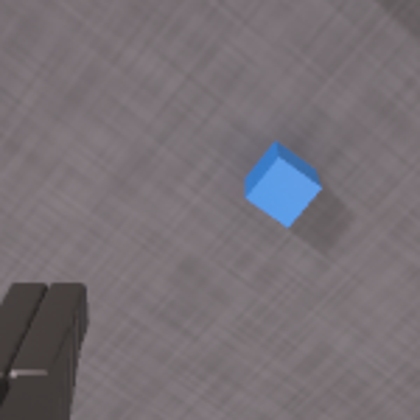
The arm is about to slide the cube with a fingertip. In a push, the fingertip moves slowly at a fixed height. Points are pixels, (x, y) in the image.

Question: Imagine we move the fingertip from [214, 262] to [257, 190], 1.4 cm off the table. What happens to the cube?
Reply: It slides, and turns clockwise by about 20° (seen from above).

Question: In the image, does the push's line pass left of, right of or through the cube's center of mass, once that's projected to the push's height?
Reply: Left of it
